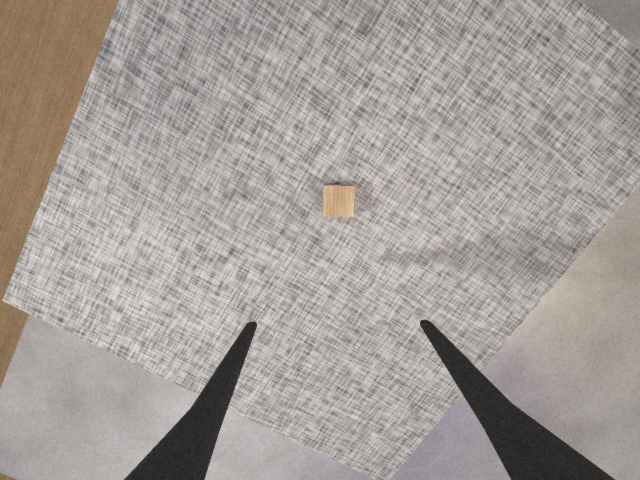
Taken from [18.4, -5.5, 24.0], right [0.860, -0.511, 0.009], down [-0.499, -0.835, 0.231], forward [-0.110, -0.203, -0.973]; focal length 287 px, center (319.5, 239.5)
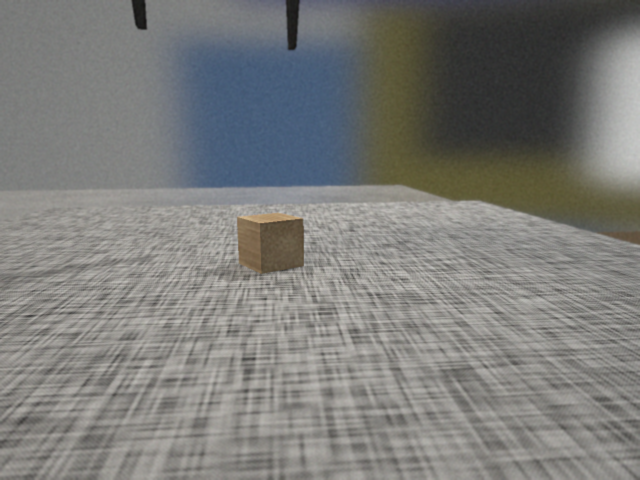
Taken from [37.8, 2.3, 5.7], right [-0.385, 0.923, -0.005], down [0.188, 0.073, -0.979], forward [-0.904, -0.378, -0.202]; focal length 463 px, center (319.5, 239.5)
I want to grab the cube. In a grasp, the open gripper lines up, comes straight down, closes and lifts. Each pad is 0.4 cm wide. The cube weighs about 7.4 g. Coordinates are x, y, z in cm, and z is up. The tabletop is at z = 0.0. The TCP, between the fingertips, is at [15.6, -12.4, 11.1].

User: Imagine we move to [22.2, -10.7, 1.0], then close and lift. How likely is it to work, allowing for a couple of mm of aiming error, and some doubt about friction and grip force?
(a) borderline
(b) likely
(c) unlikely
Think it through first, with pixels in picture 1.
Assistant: Open fingertips: [340, 203] and [440, 203]
Their height above the table: 1.0 cm
Way in: a finger hits the cube at [340, 207].
Answer: c
